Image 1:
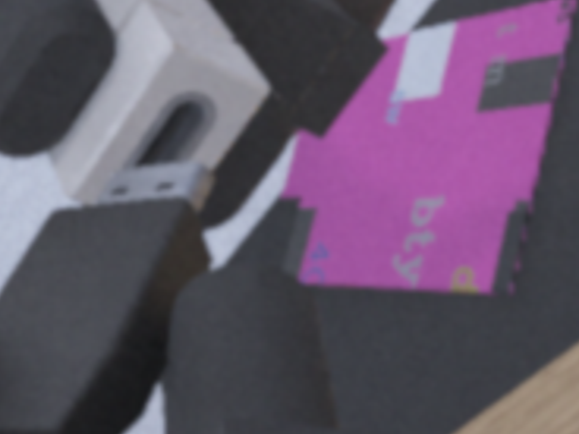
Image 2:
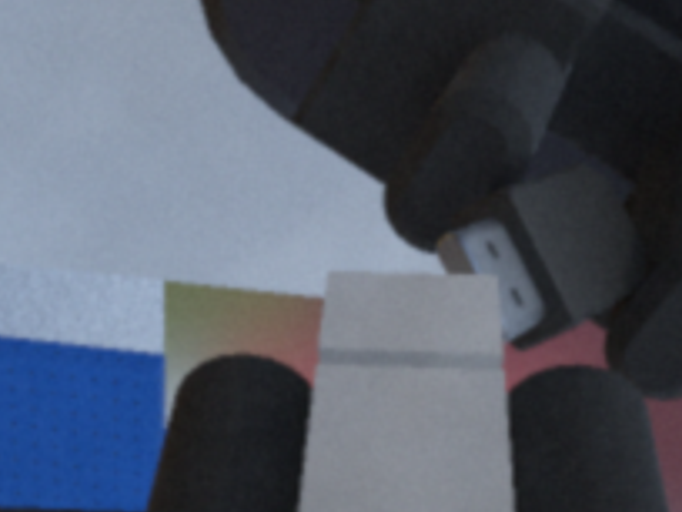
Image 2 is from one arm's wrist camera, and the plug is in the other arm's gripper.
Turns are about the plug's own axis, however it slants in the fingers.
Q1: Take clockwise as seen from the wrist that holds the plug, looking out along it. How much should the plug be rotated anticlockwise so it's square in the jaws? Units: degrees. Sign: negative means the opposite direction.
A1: -25

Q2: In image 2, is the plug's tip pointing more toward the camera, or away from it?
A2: Toward

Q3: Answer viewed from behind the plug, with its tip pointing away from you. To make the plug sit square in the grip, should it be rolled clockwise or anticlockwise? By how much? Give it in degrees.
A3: Clockwise, 25°

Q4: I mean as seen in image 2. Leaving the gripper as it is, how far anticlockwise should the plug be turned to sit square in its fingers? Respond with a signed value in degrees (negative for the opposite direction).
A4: 25
